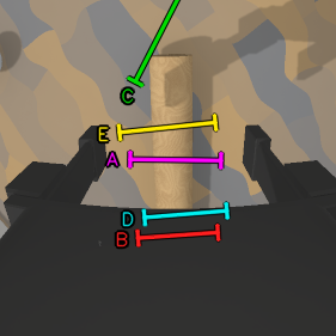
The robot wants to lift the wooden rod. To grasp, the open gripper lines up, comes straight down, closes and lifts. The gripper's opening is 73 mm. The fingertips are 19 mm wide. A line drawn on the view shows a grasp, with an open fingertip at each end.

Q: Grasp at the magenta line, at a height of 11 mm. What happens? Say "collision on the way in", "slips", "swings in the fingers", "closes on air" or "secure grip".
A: secure grip
